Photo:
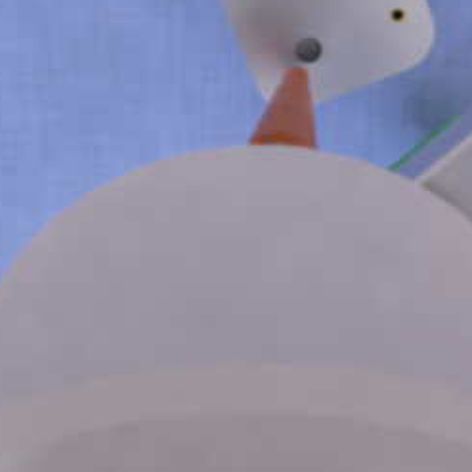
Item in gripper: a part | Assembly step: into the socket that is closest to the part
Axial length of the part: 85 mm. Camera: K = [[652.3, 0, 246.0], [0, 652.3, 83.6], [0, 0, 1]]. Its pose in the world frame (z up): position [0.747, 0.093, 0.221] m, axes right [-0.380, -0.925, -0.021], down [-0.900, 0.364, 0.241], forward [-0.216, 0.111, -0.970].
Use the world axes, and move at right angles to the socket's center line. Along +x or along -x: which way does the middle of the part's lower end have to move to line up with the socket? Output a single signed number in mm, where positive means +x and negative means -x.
4
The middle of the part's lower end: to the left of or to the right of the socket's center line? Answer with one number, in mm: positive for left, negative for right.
4
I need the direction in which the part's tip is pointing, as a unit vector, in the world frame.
[0.05, -0.15, -0.99]
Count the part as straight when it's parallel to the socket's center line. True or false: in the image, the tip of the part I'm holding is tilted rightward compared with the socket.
True
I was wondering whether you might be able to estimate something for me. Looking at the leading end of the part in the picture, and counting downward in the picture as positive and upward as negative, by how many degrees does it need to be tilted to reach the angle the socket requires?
+6°
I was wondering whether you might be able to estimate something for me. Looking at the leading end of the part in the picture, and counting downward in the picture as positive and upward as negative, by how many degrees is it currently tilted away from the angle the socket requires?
-6°
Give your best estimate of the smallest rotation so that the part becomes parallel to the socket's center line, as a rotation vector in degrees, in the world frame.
[8, 3, 0]
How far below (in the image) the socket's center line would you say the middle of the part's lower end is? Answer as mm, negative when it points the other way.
6
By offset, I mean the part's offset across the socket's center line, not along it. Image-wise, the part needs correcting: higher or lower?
Higher
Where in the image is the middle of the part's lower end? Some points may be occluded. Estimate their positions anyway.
[296, 79]
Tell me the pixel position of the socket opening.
[308, 50]
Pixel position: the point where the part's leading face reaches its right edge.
[309, 79]
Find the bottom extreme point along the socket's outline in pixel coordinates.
[308, 63]
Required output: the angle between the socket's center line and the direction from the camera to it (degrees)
12 degrees
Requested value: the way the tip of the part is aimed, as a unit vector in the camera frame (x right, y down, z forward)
[0.13, -0.34, 0.93]
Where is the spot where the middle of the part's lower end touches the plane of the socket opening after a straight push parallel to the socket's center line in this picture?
[294, 68]
